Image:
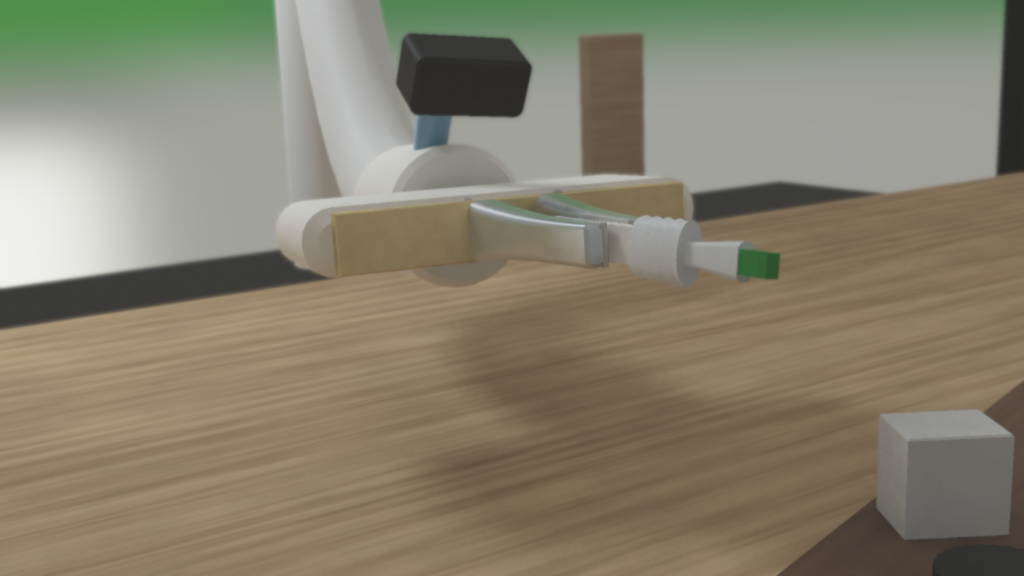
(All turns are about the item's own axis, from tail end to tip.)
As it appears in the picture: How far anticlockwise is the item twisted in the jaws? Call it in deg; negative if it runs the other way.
-8
